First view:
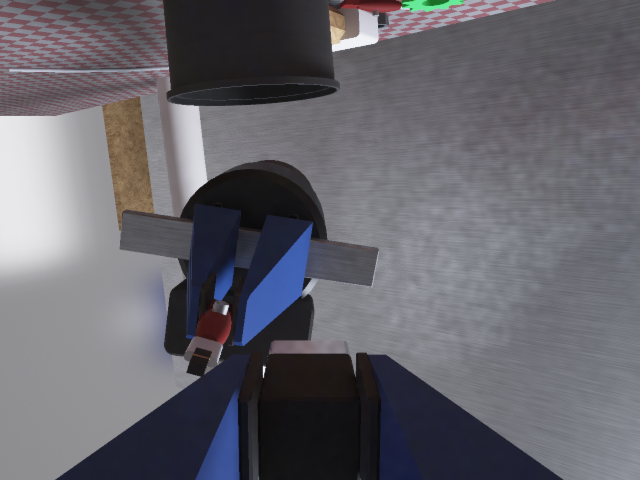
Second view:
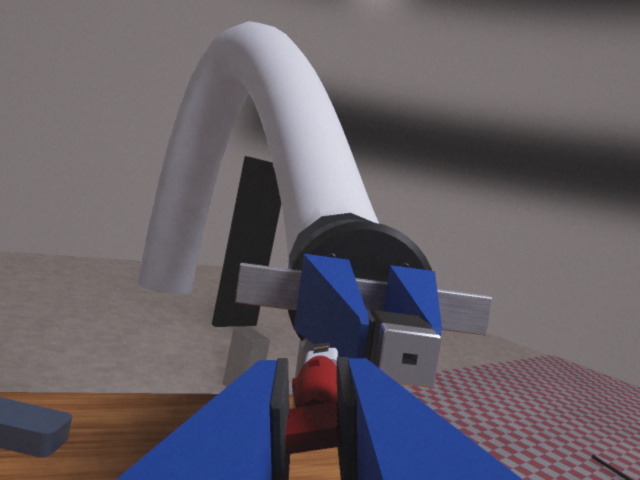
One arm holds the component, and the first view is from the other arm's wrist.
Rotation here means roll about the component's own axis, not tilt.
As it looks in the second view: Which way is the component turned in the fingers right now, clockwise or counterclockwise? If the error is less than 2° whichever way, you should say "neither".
counterclockwise
